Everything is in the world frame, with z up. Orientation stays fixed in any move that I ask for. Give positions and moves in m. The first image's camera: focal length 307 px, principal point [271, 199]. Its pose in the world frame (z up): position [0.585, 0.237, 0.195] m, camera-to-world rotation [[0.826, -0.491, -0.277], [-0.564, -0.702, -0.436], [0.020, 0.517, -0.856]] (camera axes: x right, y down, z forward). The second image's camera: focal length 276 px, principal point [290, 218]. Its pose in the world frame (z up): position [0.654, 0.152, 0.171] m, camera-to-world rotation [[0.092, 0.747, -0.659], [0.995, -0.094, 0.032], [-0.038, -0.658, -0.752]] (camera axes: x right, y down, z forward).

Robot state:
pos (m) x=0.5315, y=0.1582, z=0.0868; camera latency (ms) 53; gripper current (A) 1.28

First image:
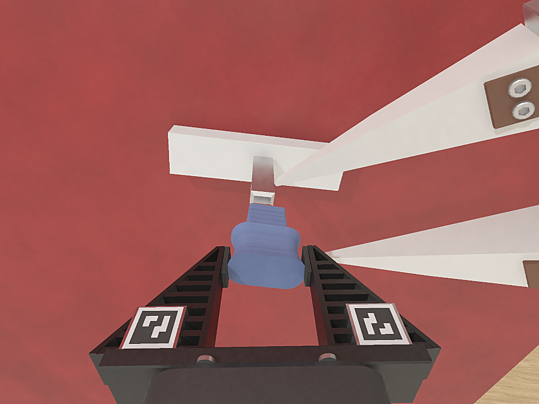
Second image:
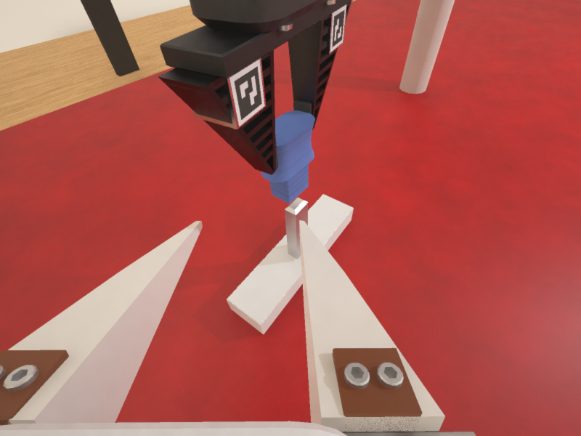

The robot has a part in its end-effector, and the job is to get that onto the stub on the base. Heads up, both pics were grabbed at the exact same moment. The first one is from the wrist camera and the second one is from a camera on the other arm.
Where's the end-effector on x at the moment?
0.5315
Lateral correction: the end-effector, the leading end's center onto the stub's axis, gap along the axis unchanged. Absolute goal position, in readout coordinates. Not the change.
x=0.5317, y=0.1617, z=0.0868
